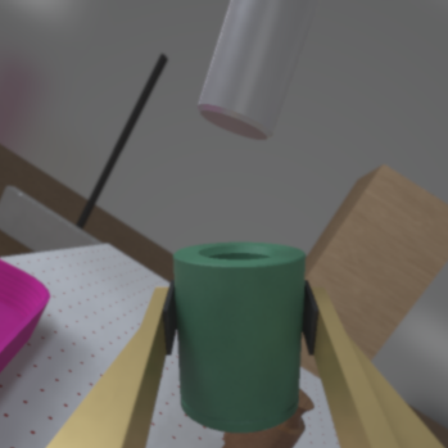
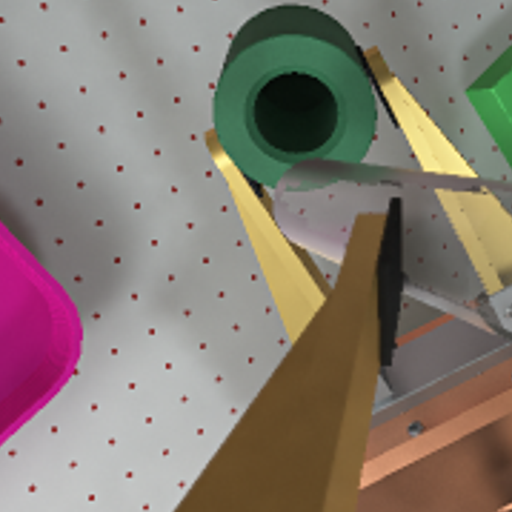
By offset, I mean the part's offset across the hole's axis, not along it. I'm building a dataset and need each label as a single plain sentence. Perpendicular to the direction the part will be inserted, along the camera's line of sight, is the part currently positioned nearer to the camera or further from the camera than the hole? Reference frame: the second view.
It is positioned further from the camera.
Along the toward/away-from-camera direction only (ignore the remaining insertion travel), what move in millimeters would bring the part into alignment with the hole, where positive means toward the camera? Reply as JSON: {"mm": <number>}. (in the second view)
{"mm": 10.3}
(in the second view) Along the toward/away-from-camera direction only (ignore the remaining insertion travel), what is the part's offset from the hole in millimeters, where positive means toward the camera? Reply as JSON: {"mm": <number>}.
{"mm": -10.3}
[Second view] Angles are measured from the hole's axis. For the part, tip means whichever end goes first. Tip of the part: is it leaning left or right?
Left.
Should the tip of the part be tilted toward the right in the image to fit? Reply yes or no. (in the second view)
yes
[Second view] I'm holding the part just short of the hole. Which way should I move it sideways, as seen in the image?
Left.
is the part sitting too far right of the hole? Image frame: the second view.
yes
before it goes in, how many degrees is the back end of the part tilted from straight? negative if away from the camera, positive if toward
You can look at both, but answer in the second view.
+14°
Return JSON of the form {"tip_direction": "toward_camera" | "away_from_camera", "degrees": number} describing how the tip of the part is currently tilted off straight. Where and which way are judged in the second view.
{"tip_direction": "away_from_camera", "degrees": 14}
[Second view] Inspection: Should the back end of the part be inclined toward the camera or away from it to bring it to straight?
The back end should be inclined 14° away from the camera.
